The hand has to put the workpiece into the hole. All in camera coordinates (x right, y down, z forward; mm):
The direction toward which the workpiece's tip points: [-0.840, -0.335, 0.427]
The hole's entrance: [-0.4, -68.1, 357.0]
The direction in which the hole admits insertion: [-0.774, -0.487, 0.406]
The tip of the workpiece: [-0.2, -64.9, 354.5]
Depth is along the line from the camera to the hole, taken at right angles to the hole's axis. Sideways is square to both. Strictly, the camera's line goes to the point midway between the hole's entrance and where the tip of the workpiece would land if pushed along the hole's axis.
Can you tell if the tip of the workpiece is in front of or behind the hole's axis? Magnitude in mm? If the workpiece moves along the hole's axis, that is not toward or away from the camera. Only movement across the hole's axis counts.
2 mm in front
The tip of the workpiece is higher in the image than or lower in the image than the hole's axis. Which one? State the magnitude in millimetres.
2 mm lower
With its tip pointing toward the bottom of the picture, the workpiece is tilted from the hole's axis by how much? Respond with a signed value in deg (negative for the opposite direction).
10
